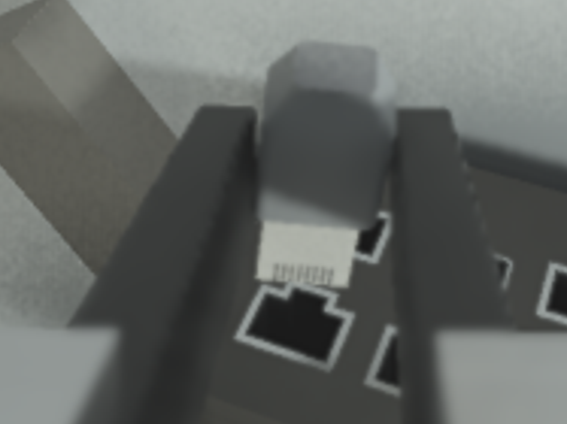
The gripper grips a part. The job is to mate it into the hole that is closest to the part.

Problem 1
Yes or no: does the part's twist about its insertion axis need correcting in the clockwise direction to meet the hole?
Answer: Yes
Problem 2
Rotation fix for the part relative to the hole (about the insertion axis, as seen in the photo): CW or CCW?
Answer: CW
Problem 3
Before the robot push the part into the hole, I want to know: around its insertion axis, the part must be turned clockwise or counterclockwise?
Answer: Clockwise
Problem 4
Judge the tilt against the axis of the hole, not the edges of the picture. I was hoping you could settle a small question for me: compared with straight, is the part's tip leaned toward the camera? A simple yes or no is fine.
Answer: No
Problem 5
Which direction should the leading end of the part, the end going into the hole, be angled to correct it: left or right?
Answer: right
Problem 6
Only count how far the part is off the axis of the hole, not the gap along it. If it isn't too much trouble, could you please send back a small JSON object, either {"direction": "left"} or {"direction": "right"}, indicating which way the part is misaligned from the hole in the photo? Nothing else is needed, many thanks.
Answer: {"direction": "right"}
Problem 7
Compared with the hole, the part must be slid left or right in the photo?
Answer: Left
